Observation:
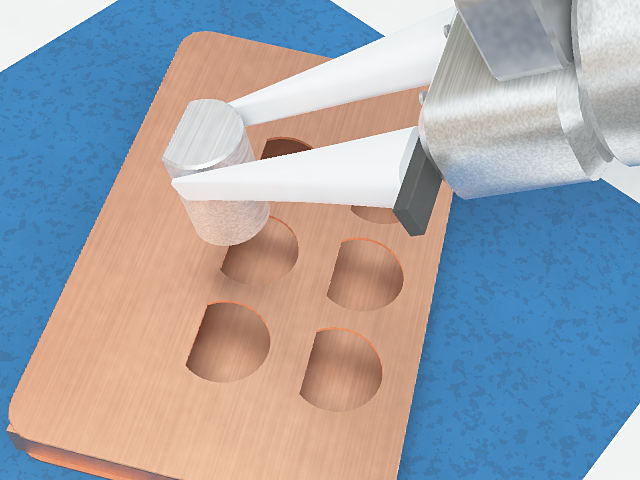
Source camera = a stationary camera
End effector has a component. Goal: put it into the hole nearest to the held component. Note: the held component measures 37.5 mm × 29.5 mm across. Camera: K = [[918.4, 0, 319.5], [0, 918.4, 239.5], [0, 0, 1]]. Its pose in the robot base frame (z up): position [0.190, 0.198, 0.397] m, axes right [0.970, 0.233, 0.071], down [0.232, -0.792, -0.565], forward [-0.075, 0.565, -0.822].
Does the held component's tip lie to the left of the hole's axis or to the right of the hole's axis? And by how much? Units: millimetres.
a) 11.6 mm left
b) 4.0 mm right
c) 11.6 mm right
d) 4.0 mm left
a
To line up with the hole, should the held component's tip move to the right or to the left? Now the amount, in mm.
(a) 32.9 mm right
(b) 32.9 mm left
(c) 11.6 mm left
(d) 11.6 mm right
d
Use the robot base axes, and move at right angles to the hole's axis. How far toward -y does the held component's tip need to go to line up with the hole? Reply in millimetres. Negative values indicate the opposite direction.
0.1
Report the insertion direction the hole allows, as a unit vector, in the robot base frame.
[0.00, 0.00, -1.00]
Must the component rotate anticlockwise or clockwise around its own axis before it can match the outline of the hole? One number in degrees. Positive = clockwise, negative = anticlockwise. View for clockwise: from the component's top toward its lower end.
-5
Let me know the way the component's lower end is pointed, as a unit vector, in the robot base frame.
[0.21, 0.08, -0.98]
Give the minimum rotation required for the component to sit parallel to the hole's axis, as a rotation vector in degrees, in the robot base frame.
[-4, 12, 0]
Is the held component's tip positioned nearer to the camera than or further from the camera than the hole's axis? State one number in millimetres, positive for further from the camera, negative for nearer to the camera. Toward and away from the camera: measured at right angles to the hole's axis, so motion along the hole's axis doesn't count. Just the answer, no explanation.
3.5
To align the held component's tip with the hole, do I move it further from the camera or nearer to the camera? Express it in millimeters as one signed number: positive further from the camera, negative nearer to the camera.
-3.5
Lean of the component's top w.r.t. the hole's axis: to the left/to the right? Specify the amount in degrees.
13 degrees left
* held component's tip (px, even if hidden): (231, 213)
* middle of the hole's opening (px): (255, 248)
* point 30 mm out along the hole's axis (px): (256, 211)
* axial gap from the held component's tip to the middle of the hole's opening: 24.0 mm
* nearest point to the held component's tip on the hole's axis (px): (256, 219)
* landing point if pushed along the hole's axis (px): (231, 242)
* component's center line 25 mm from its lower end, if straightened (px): (230, 180)
